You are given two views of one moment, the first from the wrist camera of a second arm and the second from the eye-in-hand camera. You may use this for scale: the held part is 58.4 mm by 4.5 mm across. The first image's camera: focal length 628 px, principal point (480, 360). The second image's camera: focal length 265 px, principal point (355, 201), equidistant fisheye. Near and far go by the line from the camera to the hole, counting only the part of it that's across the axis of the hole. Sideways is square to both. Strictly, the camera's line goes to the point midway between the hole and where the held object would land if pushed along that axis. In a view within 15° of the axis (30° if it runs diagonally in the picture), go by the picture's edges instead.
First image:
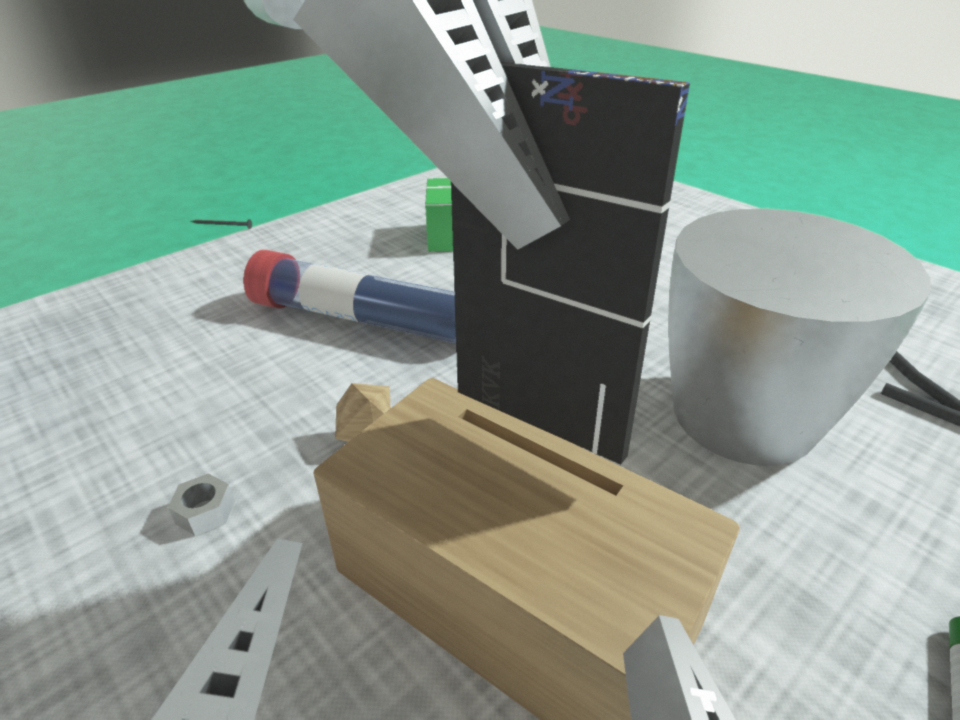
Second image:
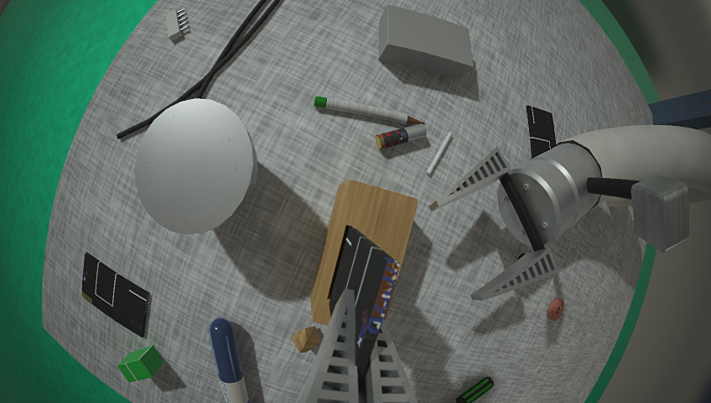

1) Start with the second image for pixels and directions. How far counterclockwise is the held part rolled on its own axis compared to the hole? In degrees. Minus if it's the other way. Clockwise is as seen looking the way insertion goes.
0
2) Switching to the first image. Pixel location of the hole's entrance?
(535, 449)
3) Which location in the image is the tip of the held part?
(536, 422)
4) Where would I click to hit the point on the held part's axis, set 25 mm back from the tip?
(540, 354)
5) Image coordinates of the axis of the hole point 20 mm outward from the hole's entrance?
(538, 401)
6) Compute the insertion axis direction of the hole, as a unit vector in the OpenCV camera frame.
[0.01, 0.80, 0.61]
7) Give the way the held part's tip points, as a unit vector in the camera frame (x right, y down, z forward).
[0.01, 0.83, 0.56]
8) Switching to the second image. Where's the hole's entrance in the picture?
(339, 263)
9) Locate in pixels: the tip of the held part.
(341, 267)
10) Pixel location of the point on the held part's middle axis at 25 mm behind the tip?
(345, 278)
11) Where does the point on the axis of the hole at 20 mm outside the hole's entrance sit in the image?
(343, 270)
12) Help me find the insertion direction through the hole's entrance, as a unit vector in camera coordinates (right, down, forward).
[-0.20, 0.00, 0.98]
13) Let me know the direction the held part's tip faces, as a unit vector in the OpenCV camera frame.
[-0.15, -0.02, 0.99]
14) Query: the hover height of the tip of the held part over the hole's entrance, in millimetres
11.5
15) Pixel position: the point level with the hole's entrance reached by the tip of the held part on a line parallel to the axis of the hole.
(339, 263)
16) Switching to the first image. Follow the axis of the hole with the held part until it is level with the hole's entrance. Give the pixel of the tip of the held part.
(535, 449)
